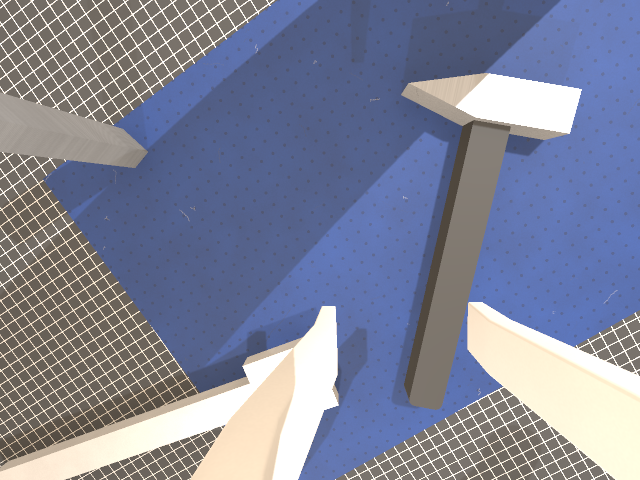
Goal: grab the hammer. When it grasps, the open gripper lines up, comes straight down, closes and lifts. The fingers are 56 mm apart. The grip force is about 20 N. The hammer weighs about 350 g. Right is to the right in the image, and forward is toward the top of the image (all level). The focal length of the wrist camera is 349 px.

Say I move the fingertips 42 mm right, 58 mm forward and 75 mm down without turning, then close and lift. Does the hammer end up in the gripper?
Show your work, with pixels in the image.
Open fingertips: (405, 194) and (498, 190)
Their height above the table: 8 mm
Way in: clear.
The fingers overlap it by 10 mm from their tips.
Width at the pads: 29 mm
Once gripped, the pads press on it head-on.
Weight: about 350 g
Center of mass: (492, 125), 40 mm horizontally from the middle of where it's gripped
The pads can hold that.
Answer: Yes.

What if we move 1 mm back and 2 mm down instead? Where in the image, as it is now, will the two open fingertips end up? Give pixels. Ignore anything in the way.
(336, 329) and (465, 326)

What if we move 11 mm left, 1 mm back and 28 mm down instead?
(315, 309) and (424, 306)
